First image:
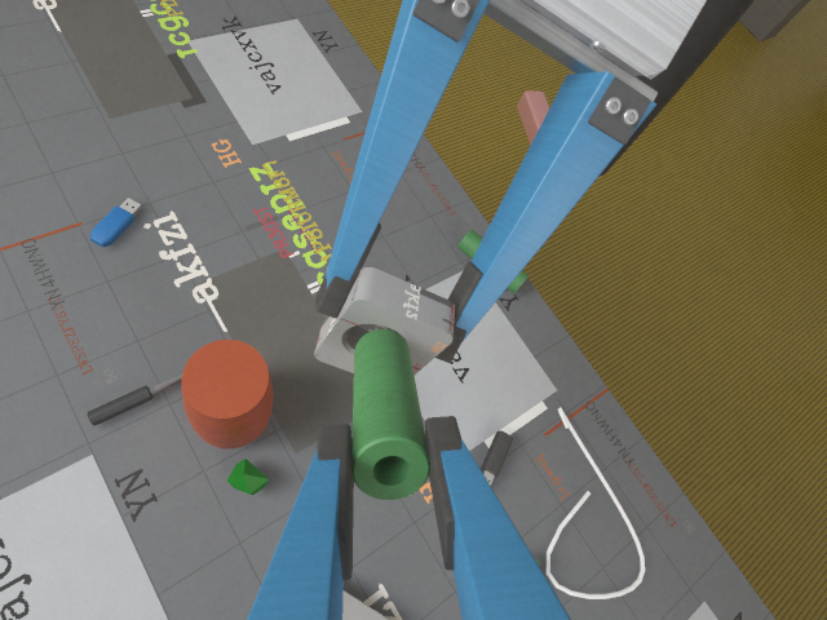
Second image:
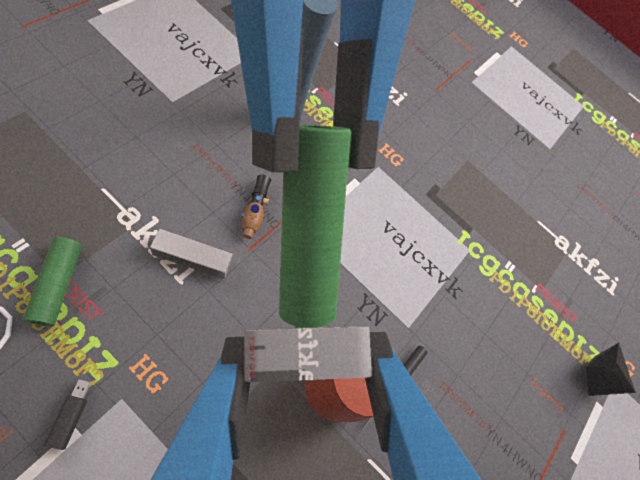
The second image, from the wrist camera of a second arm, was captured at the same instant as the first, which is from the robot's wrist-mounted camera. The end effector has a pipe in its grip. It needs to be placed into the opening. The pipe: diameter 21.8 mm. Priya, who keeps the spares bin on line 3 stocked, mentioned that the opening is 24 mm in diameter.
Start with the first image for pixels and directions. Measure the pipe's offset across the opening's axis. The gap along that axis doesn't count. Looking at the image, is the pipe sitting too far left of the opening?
No
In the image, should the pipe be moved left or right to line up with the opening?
Left
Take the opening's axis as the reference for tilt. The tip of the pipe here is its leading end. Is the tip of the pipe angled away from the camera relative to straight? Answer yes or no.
yes
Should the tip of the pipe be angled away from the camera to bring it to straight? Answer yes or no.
no
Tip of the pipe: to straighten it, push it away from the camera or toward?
Toward
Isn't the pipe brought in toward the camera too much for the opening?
Yes
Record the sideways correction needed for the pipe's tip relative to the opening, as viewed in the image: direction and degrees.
Right, 6°
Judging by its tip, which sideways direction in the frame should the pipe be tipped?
Right
